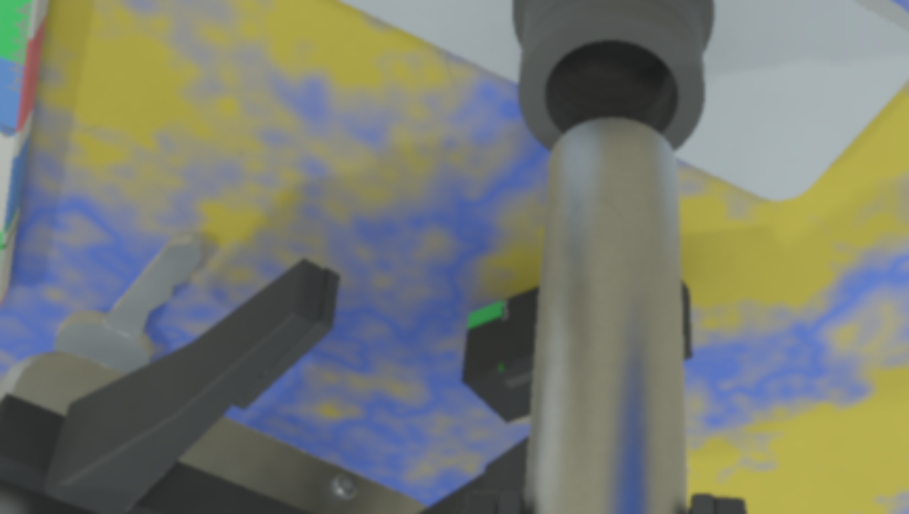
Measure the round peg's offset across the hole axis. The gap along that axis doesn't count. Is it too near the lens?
No
